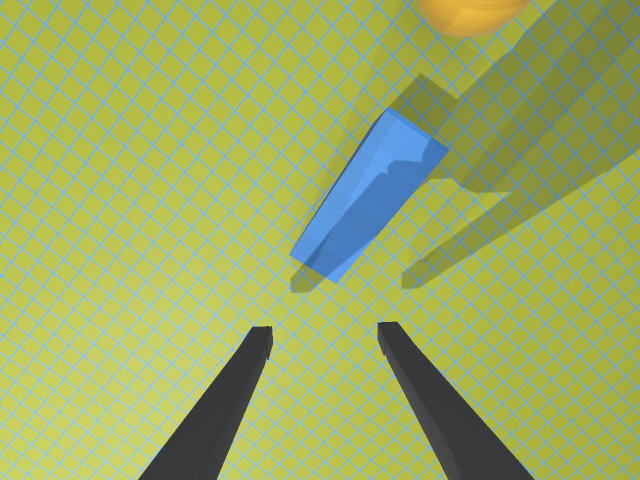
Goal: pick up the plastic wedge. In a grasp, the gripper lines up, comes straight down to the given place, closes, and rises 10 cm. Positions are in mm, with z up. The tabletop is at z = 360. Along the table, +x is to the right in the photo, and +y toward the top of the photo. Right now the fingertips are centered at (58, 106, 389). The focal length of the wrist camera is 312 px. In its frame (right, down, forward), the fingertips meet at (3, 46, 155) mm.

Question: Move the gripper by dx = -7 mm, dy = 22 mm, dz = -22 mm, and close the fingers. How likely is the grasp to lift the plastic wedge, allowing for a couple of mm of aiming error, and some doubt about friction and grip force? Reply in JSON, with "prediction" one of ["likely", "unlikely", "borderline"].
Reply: {"prediction": "unlikely"}

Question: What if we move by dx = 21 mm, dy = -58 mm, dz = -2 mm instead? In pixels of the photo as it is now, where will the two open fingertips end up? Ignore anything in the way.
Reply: (315, 432) and (411, 429)

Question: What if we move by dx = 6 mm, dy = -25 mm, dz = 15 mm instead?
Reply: (281, 400) and (394, 396)

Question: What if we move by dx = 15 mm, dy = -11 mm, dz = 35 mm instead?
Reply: (299, 403) and (431, 399)

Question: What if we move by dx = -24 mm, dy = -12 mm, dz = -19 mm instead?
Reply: (235, 337) and (327, 334)

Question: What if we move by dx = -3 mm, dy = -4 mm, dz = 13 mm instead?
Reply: (262, 356) and (375, 352)
